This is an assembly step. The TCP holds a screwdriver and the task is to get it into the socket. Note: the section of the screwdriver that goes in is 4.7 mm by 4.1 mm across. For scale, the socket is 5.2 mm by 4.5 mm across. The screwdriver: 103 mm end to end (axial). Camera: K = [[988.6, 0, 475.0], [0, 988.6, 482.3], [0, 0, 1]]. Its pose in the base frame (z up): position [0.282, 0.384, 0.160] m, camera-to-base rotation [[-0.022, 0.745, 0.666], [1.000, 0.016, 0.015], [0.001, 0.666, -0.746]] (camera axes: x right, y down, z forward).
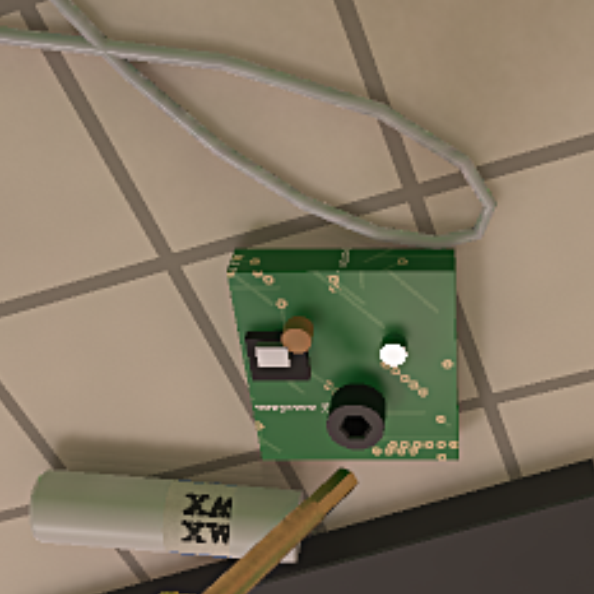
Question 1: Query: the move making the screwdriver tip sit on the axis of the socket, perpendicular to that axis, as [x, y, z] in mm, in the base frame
[-0.2, 0.0, 0.0]
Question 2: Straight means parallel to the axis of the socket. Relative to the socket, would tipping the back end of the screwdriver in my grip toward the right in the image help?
Yes
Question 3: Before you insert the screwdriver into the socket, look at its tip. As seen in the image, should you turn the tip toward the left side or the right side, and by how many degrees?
The left side, 30 degrees
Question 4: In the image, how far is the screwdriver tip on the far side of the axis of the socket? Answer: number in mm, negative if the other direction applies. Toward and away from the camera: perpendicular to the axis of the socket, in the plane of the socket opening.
0
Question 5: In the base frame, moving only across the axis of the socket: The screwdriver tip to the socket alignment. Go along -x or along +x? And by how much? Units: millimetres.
0 mm
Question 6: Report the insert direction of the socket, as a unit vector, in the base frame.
[0.00, 0.00, -1.00]
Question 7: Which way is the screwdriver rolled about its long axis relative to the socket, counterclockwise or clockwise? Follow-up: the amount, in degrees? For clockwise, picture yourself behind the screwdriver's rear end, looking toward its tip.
Can't tell exactly from this view: somewhere between 26° clockwise and 5° counterclockwise. I'd look again from closer, or from another side.
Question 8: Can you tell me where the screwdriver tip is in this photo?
(348, 477)
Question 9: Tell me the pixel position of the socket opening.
(355, 427)
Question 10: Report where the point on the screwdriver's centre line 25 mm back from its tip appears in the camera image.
(255, 564)
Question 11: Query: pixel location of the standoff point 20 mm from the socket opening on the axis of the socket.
(344, 500)
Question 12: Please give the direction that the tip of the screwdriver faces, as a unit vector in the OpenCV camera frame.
[0.51, -0.56, 0.65]
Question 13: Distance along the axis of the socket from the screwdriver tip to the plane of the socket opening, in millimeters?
14 mm
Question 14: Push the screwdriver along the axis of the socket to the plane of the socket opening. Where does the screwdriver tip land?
(355, 428)
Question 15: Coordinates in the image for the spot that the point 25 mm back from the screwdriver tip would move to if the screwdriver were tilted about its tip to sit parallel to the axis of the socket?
(333, 582)
